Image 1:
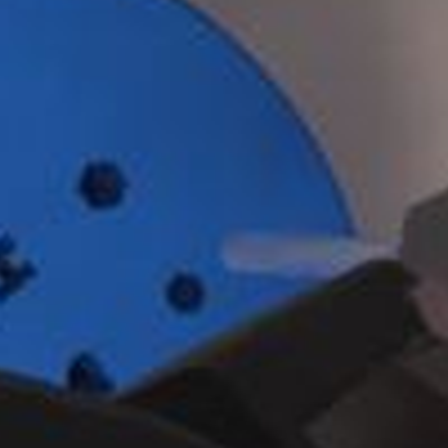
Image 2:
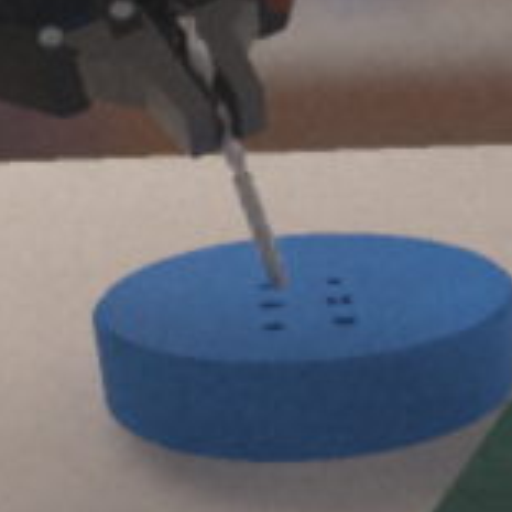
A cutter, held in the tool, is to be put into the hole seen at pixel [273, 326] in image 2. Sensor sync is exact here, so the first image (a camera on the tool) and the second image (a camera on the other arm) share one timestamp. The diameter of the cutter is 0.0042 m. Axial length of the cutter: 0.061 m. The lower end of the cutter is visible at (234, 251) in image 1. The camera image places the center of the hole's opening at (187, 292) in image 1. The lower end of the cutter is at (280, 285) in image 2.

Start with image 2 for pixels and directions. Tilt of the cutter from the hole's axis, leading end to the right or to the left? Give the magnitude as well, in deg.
right, 13°
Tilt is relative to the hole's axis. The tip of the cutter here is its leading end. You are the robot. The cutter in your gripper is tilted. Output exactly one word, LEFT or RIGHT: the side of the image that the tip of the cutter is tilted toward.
RIGHT
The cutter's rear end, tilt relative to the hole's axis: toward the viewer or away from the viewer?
toward
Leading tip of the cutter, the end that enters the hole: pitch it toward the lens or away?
Toward the lens
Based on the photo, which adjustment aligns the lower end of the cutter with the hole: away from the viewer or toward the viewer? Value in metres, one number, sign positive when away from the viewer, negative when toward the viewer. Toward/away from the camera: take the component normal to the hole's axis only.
0.0048
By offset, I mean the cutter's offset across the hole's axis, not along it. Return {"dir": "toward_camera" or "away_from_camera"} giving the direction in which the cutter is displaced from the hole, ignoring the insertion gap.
{"dir": "toward_camera"}
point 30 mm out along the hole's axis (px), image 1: (272, 300)
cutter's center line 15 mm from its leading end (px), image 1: (320, 256)
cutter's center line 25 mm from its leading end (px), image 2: (245, 186)
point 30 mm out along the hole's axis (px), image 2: (261, 195)
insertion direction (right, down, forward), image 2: [0.02, 0.90, 0.44]
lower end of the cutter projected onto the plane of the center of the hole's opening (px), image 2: (284, 333)
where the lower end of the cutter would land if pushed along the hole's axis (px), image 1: (205, 252)
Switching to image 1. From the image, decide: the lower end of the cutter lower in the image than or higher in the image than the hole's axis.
higher
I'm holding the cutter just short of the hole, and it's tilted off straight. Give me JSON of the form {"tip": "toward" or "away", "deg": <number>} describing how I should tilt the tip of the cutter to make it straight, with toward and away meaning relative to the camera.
{"tip": "away", "deg": 18}
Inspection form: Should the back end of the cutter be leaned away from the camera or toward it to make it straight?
The back end should be leaned 18° toward the camera.
